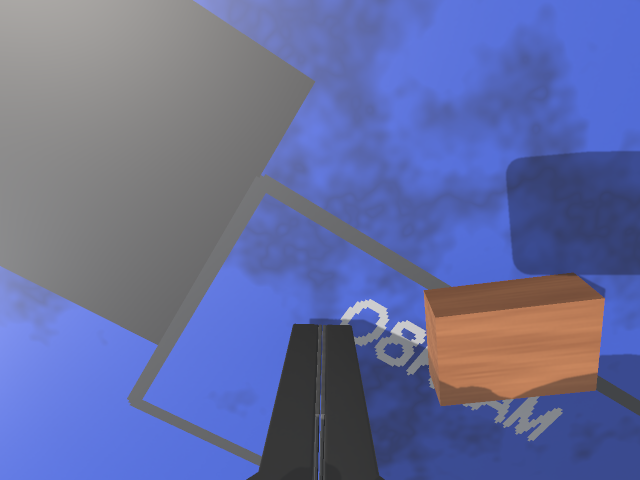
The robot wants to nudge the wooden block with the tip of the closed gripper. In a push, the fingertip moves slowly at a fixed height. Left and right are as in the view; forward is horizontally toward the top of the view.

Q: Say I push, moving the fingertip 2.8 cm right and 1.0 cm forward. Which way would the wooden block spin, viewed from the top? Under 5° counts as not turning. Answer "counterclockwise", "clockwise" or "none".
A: clockwise

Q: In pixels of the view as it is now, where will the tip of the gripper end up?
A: (447, 325)

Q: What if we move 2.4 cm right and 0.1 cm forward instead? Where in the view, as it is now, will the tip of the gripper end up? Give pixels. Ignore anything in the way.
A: (425, 360)
